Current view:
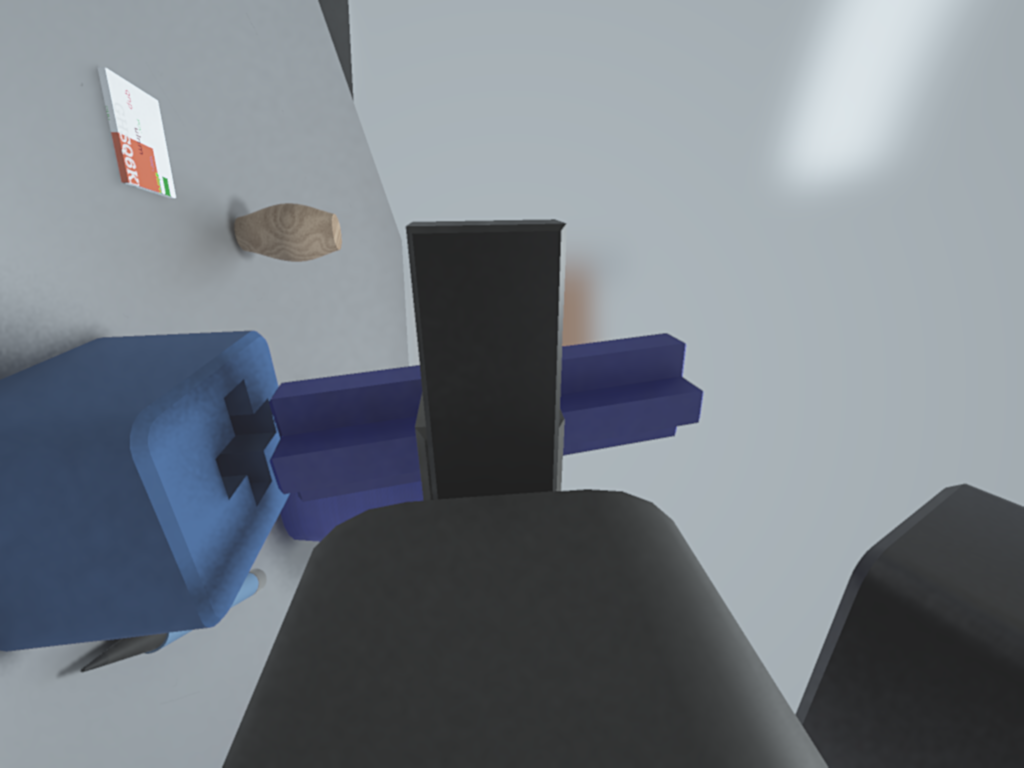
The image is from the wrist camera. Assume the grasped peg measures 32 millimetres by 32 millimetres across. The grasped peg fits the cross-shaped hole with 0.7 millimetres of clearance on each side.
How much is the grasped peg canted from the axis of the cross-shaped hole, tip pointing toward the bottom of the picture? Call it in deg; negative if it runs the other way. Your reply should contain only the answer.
5
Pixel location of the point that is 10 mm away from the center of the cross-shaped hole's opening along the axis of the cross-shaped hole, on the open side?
(288, 440)
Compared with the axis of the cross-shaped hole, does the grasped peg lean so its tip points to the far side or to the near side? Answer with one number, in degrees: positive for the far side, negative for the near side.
-3
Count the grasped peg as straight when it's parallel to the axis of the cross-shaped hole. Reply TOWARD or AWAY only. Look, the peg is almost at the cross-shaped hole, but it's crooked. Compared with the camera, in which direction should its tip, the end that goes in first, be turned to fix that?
AWAY
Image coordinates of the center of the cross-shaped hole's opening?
(250, 443)
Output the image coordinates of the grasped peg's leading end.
(287, 443)
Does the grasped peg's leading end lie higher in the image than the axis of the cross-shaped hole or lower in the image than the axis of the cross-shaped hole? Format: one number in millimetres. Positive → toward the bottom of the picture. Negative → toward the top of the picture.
0.8
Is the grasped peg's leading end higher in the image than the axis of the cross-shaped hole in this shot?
No
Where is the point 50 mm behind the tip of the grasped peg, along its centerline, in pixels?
(468, 416)
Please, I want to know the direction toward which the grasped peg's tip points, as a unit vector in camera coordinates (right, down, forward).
[-0.97, 0.14, -0.18]
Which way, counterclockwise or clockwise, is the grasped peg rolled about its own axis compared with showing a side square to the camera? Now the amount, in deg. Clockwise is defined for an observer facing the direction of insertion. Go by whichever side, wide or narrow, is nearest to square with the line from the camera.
Counterclockwise, 28 degrees
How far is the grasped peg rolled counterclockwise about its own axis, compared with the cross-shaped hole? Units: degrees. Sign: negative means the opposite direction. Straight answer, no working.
0
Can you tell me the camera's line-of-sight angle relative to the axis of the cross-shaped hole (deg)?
66 degrees
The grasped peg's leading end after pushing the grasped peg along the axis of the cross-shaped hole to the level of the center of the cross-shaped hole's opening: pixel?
(249, 446)
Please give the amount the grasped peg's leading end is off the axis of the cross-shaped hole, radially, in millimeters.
1.1 mm
